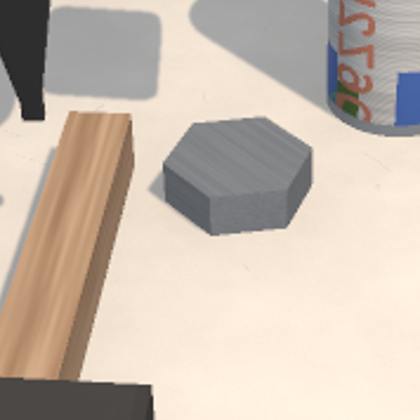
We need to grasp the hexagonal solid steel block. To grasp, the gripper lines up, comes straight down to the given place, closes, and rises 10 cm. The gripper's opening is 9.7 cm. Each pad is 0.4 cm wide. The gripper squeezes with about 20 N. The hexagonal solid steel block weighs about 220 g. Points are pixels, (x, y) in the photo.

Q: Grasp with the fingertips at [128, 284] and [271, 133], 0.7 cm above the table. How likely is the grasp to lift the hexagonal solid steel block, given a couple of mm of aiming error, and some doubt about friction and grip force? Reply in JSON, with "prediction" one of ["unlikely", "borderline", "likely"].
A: {"prediction": "likely"}
